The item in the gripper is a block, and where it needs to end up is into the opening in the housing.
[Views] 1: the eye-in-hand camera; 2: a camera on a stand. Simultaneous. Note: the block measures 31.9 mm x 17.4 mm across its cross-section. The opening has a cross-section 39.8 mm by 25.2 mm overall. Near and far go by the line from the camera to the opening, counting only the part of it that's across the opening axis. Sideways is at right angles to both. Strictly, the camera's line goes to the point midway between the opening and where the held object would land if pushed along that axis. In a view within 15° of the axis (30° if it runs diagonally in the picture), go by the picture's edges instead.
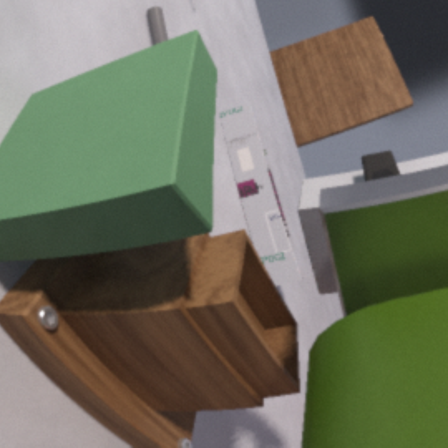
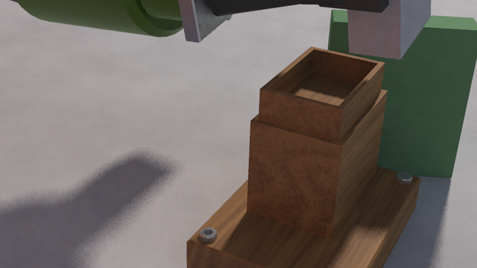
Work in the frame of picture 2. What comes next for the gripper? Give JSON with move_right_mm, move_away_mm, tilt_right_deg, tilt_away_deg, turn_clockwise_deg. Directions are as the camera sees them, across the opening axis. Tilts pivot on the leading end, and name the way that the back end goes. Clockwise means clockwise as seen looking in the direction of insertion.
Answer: {"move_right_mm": -20.6, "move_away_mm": -4.0, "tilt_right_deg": 8, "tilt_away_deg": 6, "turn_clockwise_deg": -2}
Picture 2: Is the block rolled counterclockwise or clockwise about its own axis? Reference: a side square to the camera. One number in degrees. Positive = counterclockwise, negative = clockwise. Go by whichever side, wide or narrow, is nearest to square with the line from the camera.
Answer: -19
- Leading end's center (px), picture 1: x=310, y=238
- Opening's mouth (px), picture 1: x=271, y=315
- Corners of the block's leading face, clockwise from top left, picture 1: x=302, y=181, x=320, y=259, x=318, y=292, x=297, y=210
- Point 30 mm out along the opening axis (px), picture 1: x=378, y=286
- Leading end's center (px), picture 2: x=391, y=35
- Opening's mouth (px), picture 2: x=325, y=75
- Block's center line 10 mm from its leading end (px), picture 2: x=390, y=7
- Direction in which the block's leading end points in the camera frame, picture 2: [0.12, 0.83, 0.55]
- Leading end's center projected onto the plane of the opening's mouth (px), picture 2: x=385, y=76
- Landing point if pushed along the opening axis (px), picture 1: x=261, y=251
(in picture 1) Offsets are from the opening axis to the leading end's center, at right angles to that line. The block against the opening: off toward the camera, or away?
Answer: away
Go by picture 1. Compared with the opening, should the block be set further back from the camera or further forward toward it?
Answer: Further forward
